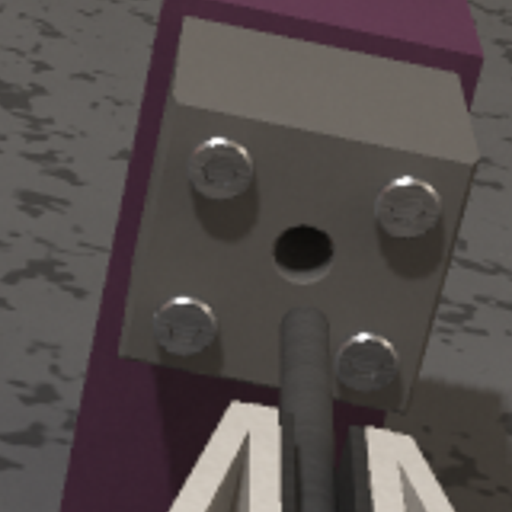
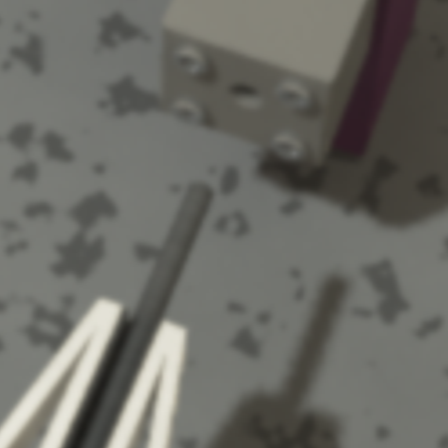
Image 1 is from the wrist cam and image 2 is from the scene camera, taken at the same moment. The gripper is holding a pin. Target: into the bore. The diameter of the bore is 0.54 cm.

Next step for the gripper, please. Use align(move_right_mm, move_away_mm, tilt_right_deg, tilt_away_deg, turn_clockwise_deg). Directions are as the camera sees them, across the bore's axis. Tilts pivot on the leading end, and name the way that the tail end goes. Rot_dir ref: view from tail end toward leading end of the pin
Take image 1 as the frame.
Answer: align(0.1, 1.4, 0, -2, 0)
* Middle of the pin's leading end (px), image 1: (304, 325)
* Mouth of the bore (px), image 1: (303, 254)
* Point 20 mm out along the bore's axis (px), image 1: (306, 348)
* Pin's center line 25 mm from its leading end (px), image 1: (307, 479)
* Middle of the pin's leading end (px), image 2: (202, 187)
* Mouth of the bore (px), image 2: (246, 96)
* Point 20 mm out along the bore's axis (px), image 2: (201, 201)
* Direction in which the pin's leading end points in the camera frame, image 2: [0.34, -0.73, 0.59]
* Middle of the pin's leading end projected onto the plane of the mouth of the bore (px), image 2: (244, 91)
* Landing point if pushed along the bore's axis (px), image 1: (301, 240)
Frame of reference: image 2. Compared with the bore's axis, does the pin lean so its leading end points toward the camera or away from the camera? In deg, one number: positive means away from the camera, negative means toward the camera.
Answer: -1.5
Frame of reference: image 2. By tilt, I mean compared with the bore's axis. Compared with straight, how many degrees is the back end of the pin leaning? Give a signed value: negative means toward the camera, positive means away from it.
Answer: +1.5°
